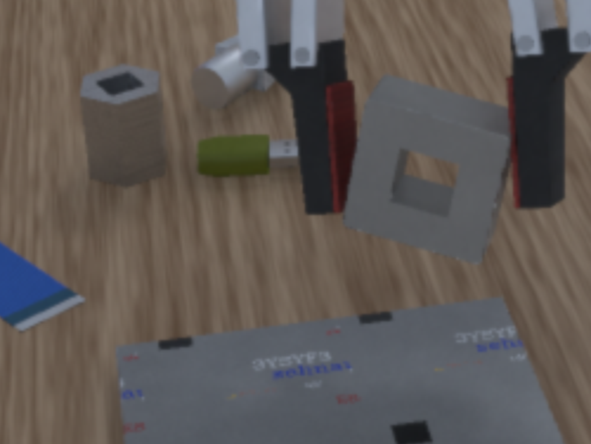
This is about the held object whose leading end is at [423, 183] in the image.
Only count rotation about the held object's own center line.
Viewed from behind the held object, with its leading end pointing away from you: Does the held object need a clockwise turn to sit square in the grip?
yes
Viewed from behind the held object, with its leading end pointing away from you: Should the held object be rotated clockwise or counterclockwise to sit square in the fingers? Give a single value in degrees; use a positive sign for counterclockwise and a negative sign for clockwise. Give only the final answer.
-19
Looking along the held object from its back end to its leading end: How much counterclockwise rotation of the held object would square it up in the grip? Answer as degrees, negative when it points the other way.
-19
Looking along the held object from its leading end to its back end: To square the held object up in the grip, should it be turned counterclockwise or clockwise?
counterclockwise
